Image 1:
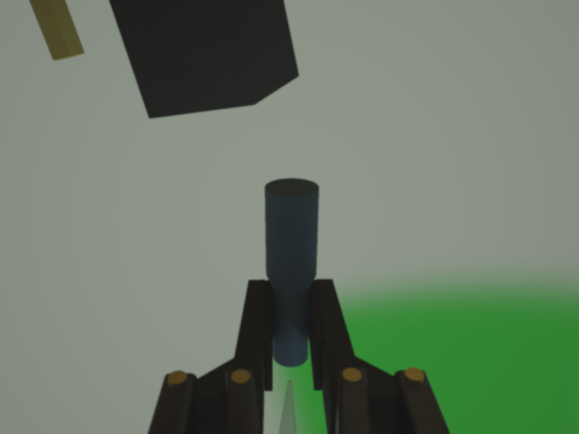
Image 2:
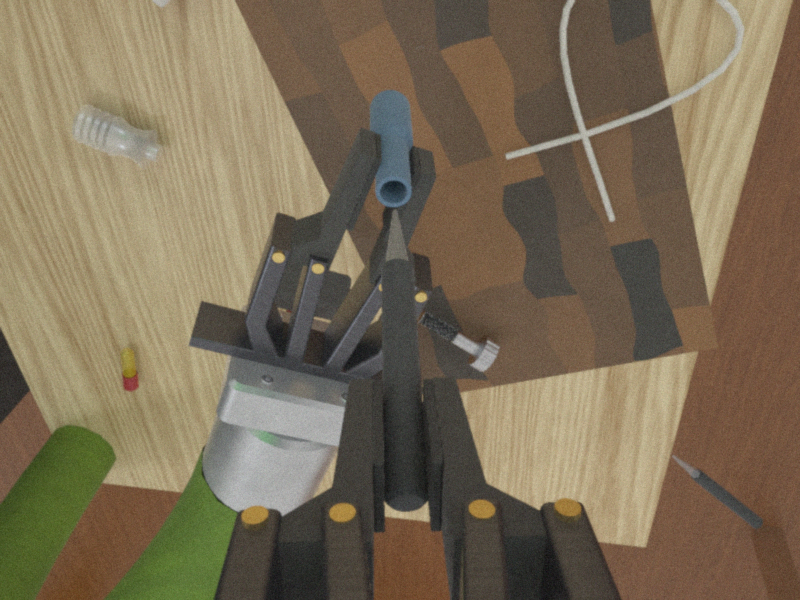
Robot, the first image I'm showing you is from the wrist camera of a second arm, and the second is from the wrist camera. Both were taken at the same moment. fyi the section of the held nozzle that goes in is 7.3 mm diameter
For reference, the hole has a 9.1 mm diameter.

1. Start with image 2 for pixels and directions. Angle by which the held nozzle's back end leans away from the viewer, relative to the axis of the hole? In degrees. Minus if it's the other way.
+4
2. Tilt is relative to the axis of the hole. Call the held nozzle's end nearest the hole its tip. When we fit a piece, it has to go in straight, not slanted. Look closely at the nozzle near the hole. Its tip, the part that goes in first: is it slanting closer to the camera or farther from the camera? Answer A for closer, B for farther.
A
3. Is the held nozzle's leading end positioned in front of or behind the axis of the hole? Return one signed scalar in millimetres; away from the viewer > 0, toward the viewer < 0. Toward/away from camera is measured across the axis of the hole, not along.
0
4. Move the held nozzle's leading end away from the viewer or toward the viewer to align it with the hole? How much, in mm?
0 mm
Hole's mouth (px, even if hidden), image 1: [290, 355]
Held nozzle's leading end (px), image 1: [289, 381]
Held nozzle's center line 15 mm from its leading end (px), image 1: [288, 415]
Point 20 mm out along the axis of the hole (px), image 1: [290, 400]
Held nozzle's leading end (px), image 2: [395, 211]
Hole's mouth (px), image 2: [393, 192]
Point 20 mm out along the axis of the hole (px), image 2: [395, 226]
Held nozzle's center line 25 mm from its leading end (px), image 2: [397, 264]
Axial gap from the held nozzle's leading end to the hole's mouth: 11 mm
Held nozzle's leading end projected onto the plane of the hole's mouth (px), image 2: [394, 192]
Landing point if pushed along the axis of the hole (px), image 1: [290, 355]
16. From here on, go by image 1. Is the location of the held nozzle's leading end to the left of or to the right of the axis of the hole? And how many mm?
0 mm
